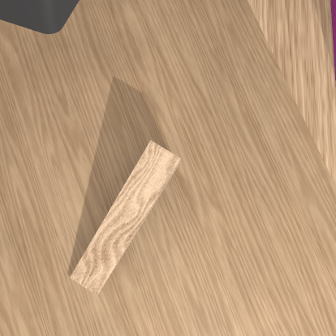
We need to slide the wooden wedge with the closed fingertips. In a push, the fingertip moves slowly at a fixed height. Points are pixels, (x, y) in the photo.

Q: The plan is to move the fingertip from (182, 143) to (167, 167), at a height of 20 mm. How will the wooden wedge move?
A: It slides along with almost no turn.
